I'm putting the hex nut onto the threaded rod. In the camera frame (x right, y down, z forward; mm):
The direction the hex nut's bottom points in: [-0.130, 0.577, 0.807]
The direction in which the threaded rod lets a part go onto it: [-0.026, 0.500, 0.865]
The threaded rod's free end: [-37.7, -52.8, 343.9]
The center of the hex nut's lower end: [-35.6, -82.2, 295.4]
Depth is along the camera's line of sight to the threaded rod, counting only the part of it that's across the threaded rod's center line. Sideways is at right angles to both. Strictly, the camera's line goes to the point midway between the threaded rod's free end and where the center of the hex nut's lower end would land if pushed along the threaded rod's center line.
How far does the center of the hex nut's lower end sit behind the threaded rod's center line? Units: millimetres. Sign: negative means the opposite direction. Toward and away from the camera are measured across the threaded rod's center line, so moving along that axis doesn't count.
1.1
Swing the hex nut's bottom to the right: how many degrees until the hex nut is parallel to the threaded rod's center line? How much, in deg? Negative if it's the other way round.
6.7
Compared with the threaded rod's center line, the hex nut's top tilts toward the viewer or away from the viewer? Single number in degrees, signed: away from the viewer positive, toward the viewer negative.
4.6
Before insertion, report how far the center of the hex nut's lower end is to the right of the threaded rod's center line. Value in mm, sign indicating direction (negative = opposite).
0.7
